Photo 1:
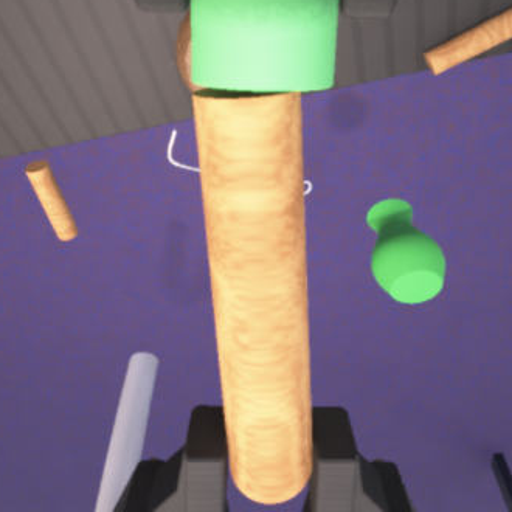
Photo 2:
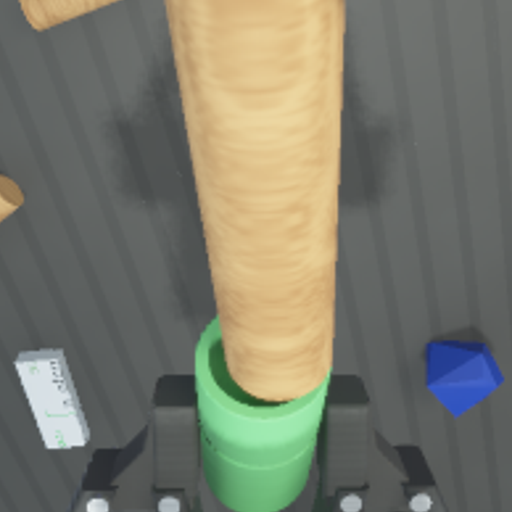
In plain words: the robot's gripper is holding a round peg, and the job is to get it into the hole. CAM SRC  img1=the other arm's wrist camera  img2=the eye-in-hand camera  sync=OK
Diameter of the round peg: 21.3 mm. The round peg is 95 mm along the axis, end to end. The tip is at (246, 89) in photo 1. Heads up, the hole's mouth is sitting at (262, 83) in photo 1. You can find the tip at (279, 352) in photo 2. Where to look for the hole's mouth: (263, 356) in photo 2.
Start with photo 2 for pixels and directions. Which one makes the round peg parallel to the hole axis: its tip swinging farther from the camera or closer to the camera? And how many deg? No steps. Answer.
farther, 2°

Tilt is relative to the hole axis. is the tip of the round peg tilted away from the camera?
no

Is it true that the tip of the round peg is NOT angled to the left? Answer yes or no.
yes

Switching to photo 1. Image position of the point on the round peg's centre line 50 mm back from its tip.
(261, 307)

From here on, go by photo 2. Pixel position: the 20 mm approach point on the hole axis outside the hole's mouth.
(267, 300)

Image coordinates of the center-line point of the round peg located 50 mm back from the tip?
(266, 169)

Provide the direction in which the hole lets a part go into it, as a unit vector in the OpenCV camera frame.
[-0.04, 0.66, 0.75]

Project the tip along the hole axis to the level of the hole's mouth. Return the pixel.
(278, 355)

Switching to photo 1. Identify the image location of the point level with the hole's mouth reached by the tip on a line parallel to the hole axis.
(246, 82)

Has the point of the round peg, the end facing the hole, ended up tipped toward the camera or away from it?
Toward the camera
